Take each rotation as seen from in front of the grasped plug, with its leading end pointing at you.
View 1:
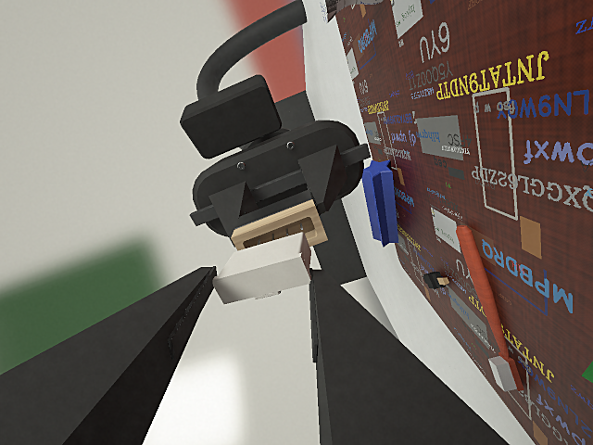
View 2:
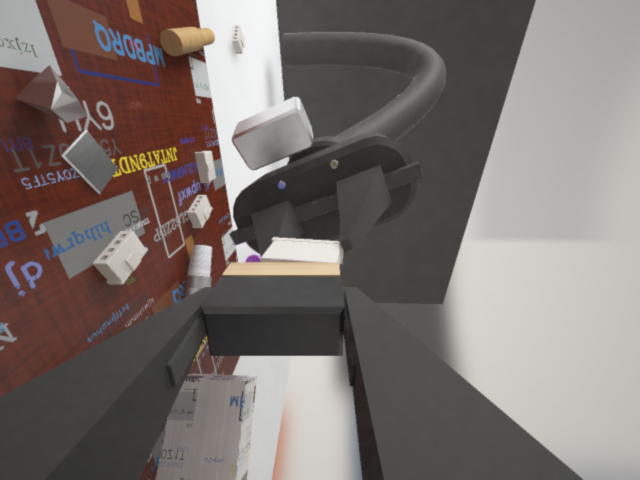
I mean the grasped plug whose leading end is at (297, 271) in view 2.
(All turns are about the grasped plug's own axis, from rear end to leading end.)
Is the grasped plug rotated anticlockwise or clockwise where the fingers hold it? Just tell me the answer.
Clockwise
